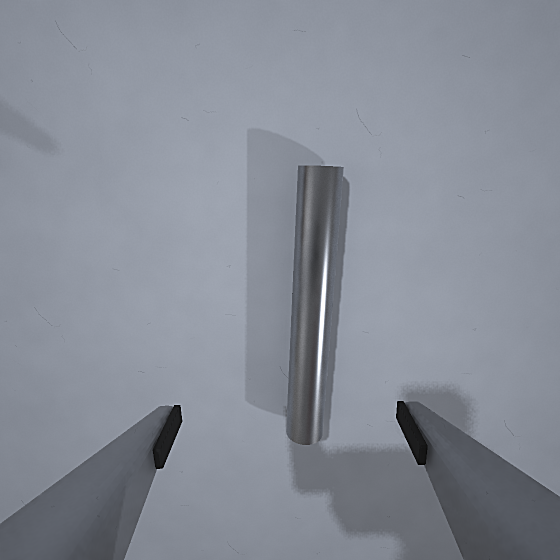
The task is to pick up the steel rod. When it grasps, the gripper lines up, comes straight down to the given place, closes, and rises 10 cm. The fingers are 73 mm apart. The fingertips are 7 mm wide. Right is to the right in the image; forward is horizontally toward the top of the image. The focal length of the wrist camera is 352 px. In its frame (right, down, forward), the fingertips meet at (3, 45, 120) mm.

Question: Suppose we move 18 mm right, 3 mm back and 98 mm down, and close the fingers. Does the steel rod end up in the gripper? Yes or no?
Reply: Yes
